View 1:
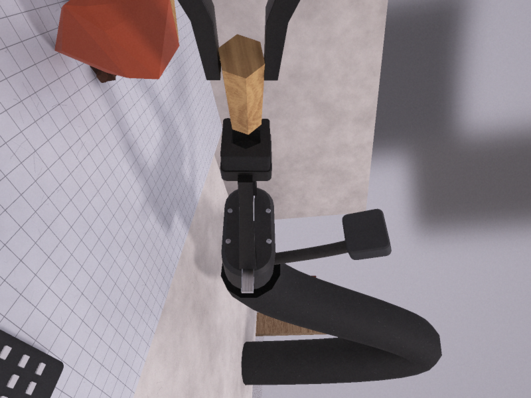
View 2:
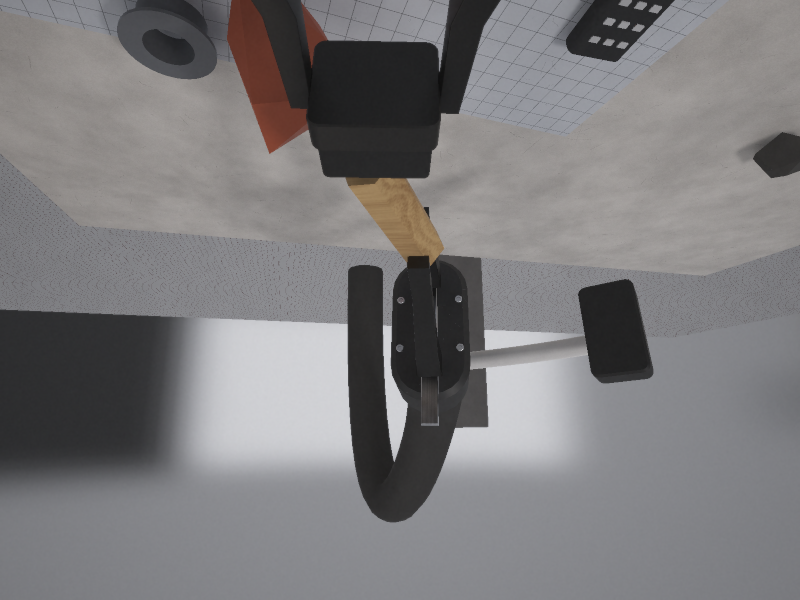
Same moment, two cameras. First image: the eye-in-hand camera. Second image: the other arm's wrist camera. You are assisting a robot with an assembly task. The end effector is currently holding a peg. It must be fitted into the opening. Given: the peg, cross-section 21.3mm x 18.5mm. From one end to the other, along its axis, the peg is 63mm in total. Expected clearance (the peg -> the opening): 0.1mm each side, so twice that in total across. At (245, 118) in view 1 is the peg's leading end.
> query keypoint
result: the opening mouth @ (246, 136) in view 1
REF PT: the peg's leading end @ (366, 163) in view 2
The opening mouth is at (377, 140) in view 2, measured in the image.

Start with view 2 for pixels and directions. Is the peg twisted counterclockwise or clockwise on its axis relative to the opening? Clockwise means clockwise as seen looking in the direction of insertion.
counterclockwise

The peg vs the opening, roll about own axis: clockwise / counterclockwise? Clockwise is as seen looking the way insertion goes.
counterclockwise

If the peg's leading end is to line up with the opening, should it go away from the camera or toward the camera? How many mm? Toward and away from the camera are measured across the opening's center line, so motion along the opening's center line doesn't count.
0 mm

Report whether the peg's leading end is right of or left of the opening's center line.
left

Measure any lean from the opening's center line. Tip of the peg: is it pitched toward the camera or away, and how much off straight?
Away, 2°

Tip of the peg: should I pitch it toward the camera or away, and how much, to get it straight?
Toward, 2°
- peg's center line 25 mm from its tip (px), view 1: (244, 99)
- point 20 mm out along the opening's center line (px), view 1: (245, 113)
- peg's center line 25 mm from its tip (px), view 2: (393, 203)
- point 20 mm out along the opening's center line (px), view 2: (378, 179)
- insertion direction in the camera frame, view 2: [0.02, -0.41, -0.91]
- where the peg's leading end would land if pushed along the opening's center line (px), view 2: (365, 140)
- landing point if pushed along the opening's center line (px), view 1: (245, 132)
